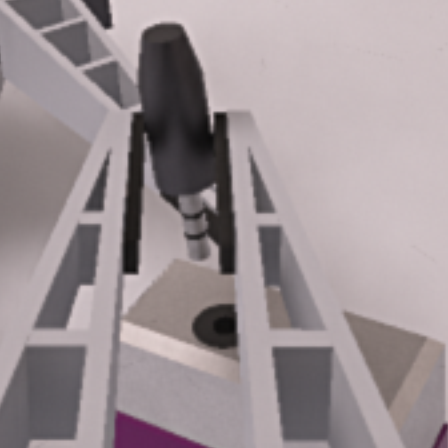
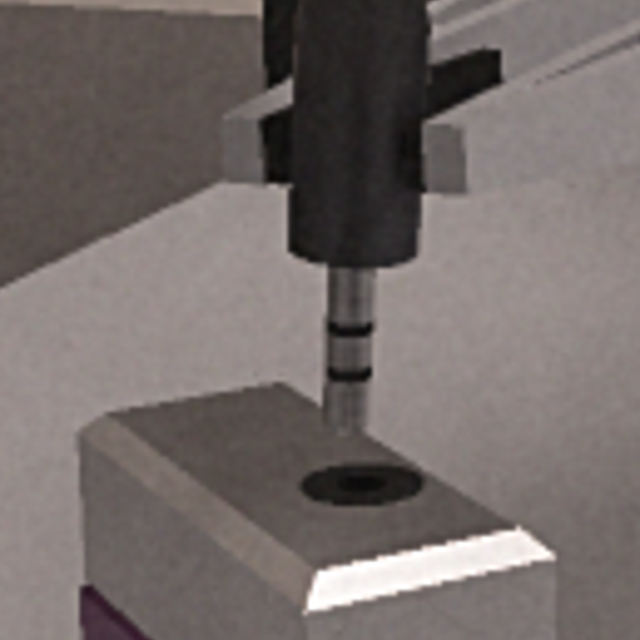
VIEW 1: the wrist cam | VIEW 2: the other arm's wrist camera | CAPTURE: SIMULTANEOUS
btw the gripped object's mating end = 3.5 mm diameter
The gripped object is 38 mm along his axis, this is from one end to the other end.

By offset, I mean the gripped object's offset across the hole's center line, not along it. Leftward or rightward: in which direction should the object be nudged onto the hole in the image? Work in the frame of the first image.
Rightward
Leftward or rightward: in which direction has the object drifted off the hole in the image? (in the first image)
Leftward
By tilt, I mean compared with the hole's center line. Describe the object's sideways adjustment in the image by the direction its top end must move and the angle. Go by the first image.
Right, 5°
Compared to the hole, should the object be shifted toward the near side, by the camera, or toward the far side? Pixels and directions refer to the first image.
Toward the near side, 7 mm.
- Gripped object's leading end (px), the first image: (200, 256)
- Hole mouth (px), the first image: (225, 325)
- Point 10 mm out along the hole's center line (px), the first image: (221, 268)
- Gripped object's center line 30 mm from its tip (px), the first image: (170, 81)
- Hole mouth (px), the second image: (362, 484)
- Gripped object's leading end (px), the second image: (345, 427)
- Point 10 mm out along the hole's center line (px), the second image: (359, 362)
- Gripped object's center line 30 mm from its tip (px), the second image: (362, 34)
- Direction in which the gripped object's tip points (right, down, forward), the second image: [-0.05, 0.95, 0.30]
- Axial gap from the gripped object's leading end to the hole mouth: 7 mm
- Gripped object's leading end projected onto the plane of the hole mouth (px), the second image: (347, 519)
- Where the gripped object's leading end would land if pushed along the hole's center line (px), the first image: (202, 296)
